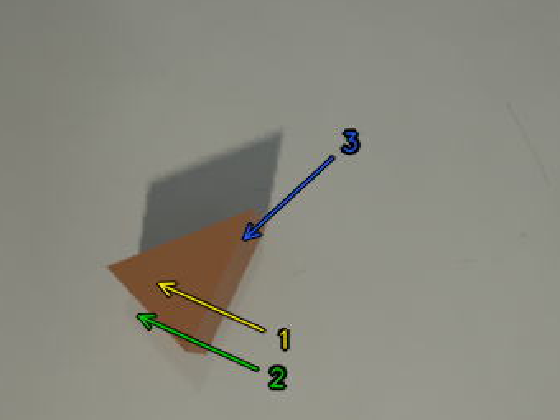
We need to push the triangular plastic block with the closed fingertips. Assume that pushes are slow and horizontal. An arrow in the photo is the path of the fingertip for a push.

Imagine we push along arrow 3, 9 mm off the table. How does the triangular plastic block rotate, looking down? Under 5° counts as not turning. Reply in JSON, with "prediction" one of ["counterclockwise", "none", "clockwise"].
{"prediction": "none"}
